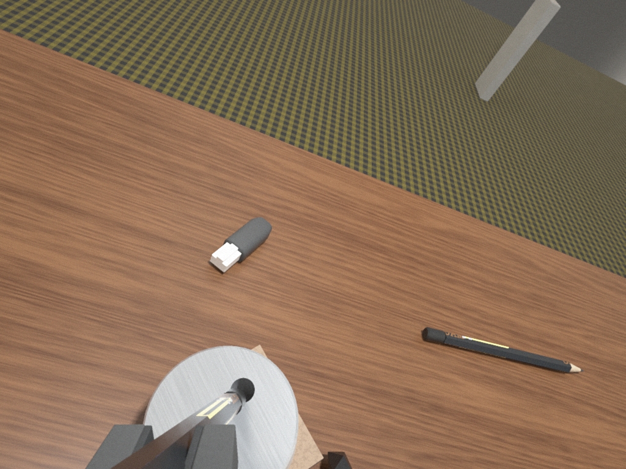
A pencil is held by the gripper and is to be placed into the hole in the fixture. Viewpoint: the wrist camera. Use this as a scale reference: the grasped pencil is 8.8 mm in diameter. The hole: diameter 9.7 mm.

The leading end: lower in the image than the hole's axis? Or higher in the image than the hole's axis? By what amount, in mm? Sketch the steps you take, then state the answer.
Leading end at (234, 400), hole at (242, 390)
Gap along the axis ≈ 2.6 mm
Pushed straight in, it lands at (235, 401)
Its miss has a component of 10.9 px down in the image
Scale that way ≈ 2.66 px/mm
Offset = 10.9 / 2.66 = 4.1 mm
Final answer: 4.1 mm lower
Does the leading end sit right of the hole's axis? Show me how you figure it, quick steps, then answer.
Leading end at (234, 400), hole at (242, 390)
Gap along the axis ≈ 2.6 mm
Pushed straight in, it lands at (235, 401)
Its miss has a component of 6.2 px left
Scale that way ≈ 2.55 px/mm
Offset = 6.2 / 2.55 = 2.4 mm
Final answer: No
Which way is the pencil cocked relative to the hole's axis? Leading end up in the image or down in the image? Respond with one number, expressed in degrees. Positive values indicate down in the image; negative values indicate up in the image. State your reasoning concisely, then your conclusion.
Leading end at (234, 400)
50 mm back along its center line: (211, 420)
If it were straight, that would be at (216, 369)
The difference has a component of 50.2 px down in the image
At about 3.68 px/mm, that's 50.2 / 3.68 = 13.6 mm
Its tail end leans asin(13.6 / 50) = 16° that way, so its leading end points up in the image
Final answer: -16
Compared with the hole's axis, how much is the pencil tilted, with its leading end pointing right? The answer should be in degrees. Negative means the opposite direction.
0
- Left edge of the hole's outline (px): (230, 390)
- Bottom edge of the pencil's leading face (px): (234, 409)
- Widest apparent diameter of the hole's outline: 26 px
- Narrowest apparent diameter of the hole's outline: 24 px
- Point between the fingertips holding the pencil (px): (177, 444)
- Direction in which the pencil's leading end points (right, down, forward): [-0.04, 0.24, 0.97]
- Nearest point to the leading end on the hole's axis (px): (241, 389)
